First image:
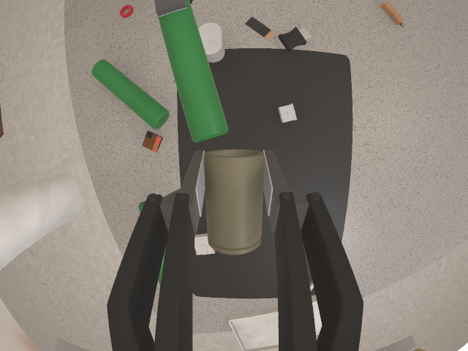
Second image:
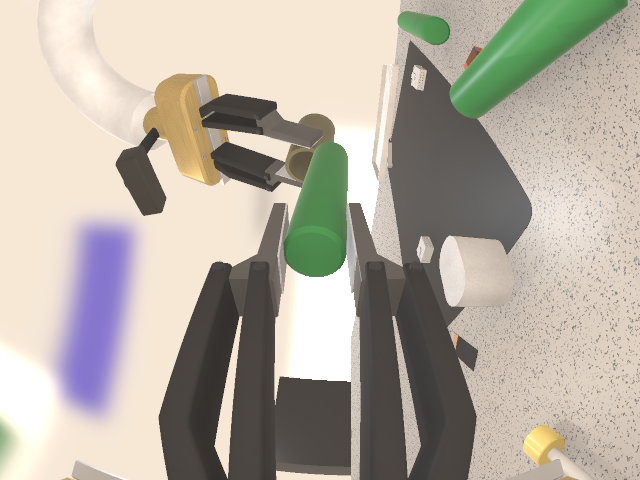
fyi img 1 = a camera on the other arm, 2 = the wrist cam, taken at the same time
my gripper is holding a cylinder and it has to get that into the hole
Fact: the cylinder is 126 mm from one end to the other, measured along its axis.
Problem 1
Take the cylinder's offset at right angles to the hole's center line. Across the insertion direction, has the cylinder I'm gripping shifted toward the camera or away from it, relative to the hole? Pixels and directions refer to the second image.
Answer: It has shifted toward the camera.

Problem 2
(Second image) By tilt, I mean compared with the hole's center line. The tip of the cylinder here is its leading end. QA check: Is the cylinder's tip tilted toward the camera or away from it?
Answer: The tip is tilted 15.8° away from the camera.

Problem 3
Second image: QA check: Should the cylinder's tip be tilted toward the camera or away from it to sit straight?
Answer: The tip should be tilted 15.8° toward the camera.

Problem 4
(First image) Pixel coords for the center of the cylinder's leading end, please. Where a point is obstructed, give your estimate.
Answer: (211, 137)

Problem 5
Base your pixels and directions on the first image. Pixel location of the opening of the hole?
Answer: (233, 152)

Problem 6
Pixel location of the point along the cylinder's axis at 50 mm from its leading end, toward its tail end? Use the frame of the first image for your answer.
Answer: (192, 74)

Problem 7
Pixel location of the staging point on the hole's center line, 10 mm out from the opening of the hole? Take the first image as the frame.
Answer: (233, 137)

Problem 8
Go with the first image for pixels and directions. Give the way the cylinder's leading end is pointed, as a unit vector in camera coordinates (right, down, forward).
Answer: [0.28, 0.94, 0.21]

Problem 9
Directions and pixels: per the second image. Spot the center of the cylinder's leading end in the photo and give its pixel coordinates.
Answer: (330, 157)

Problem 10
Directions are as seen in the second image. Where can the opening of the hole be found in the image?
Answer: (307, 166)

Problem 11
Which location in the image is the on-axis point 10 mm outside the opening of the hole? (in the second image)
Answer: (305, 174)

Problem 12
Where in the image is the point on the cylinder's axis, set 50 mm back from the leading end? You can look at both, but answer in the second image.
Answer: (326, 183)

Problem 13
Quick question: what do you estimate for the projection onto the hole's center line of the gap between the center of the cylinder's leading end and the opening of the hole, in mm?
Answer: 8.4 mm

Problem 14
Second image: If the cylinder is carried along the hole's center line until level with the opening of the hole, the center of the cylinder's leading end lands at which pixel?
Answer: (331, 151)

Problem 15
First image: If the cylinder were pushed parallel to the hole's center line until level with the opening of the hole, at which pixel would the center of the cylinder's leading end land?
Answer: (211, 149)

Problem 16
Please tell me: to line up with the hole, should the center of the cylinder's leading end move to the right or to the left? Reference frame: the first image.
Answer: Right

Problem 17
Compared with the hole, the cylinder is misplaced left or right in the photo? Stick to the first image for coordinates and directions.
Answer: Left
